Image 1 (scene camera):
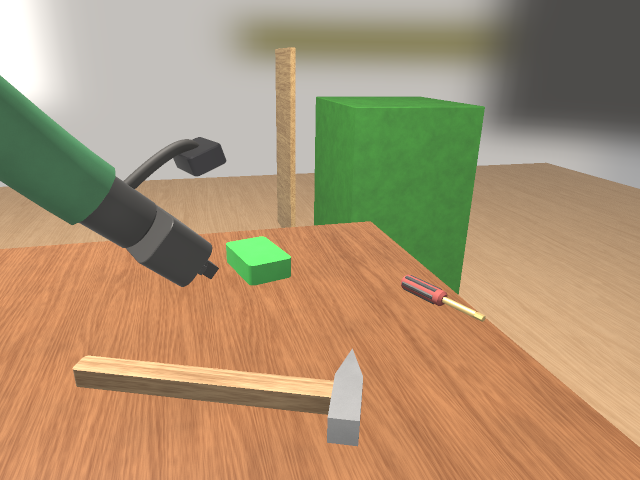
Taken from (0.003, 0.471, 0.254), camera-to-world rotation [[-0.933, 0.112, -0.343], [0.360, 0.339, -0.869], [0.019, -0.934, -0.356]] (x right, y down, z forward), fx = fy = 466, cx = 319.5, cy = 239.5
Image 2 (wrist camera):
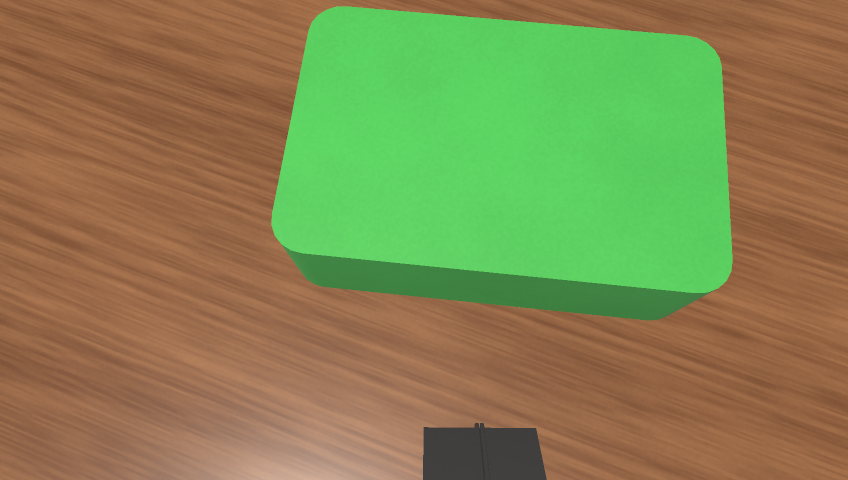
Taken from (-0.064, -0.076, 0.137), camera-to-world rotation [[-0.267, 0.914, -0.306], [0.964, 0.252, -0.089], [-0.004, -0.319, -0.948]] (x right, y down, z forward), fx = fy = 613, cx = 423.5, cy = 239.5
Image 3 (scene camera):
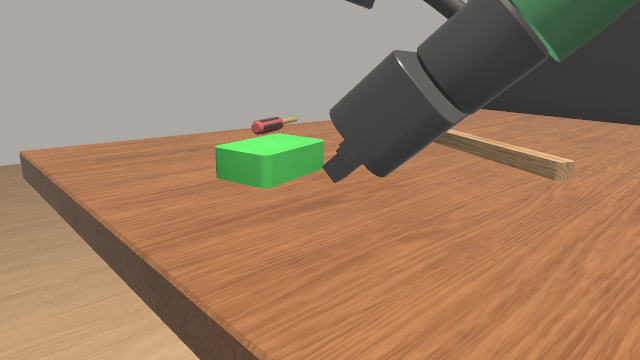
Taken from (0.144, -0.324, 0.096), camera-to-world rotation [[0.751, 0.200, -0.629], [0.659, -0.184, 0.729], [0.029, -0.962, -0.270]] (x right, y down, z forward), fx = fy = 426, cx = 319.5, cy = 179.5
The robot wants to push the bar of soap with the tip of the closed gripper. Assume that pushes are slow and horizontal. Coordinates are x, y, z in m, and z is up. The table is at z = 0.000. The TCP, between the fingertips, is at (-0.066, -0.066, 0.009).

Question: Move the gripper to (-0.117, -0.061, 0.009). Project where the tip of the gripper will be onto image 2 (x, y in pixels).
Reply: (552, 222)

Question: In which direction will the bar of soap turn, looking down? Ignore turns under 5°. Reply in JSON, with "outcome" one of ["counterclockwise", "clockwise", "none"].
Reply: {"outcome": "counterclockwise"}
